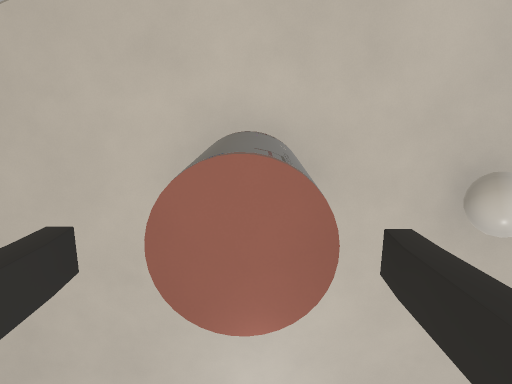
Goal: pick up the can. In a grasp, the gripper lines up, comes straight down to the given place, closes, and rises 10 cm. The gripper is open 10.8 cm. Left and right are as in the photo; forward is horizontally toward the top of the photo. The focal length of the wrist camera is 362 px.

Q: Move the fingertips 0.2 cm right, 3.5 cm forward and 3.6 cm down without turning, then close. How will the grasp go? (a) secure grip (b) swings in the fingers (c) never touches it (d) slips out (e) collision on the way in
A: d

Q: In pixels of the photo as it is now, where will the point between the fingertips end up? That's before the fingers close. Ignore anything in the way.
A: (239, 141)

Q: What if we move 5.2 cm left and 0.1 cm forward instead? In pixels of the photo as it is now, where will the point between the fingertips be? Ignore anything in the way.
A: (82, 249)

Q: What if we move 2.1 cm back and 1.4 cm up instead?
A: (226, 326)
